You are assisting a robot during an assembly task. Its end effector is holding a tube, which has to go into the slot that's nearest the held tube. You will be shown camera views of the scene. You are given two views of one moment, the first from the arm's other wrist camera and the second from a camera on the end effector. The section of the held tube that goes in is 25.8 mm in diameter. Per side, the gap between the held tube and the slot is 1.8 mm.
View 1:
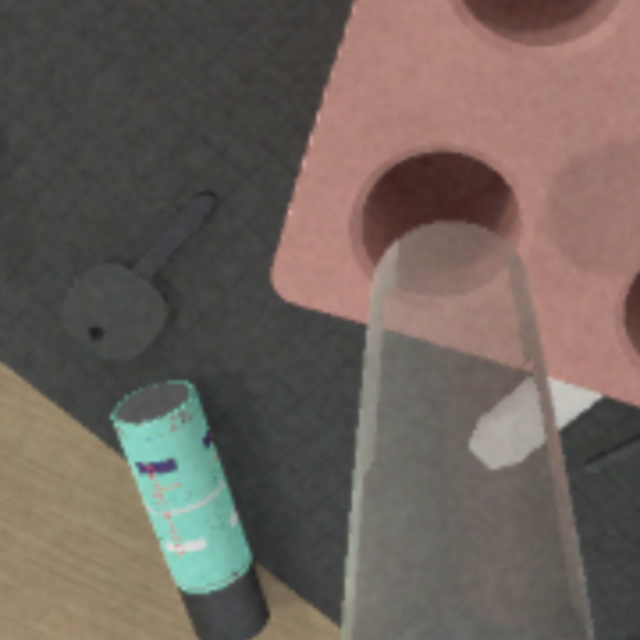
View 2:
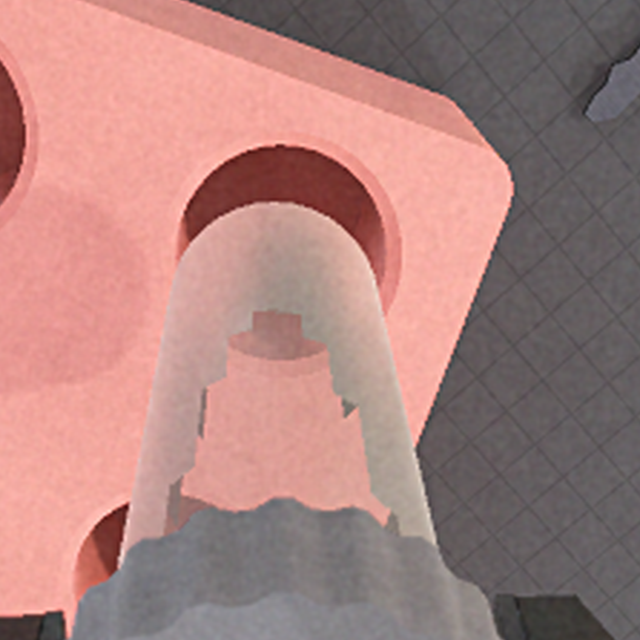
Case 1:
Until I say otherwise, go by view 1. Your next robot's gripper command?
Shift the tube 1 mm left. Then push it straight in.

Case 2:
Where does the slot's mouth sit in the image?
[441, 230]

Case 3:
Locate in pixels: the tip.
[450, 293]

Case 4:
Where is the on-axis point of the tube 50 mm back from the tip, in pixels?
[457, 442]

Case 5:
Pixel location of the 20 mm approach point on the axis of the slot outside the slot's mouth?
[442, 272]

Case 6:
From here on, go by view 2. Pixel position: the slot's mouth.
[281, 258]

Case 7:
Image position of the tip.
[273, 308]

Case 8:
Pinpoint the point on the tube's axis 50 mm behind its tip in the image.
[276, 440]

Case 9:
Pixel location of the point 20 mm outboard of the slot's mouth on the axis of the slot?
[283, 290]

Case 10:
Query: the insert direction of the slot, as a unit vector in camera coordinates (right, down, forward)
[-0.01, -0.45, 0.89]

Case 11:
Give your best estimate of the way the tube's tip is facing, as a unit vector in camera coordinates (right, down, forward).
[0.00, -0.48, 0.88]

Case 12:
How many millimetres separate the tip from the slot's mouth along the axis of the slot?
29 mm

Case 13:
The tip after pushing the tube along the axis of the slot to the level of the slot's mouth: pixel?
[271, 259]

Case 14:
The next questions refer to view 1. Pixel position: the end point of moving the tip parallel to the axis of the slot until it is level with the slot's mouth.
[448, 229]

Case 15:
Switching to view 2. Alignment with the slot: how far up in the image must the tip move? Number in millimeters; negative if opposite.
0

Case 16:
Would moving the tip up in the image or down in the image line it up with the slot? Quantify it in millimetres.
0 mm
